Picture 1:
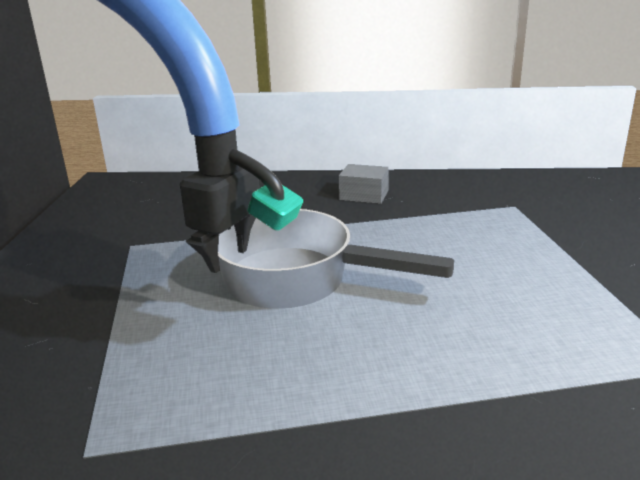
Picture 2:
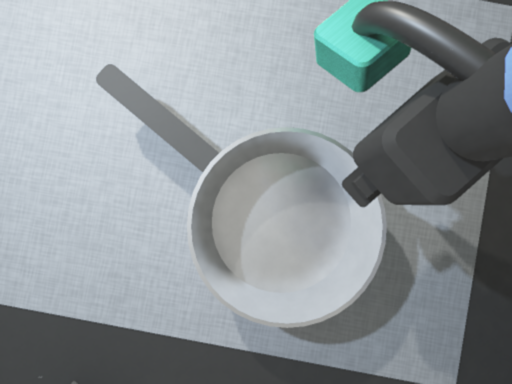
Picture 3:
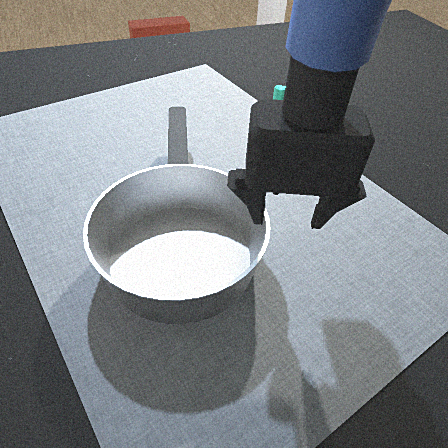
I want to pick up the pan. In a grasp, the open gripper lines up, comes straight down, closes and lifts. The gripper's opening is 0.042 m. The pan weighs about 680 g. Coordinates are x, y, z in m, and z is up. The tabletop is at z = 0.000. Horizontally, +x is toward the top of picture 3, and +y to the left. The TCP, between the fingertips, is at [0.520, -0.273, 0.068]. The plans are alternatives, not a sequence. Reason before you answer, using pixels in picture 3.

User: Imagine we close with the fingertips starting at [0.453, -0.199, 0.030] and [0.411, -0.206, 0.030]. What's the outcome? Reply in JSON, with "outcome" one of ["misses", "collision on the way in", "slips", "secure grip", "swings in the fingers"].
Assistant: Open fingertips: [198, 313] and [205, 363]
Their height above the table: 0.030 m
Way in: a finger hits the pan at [193, 296].
Answer: {"outcome": "collision on the way in"}

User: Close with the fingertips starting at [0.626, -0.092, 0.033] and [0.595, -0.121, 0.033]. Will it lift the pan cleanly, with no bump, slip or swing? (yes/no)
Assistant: Open fingertips: [109, 171] and [130, 190]
Their height above the table: 0.033 m
Way in: a finger hits the pan at [131, 174].
Answer: no

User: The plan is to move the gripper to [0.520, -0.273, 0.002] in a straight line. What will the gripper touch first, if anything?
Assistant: Path of the gripper's tip: [286, 224] to [276, 269]
Height above the table: 0.068 m to 0.002 m
After 0.031 m, a finger hits the pan at [258, 248].
Answer: The pan
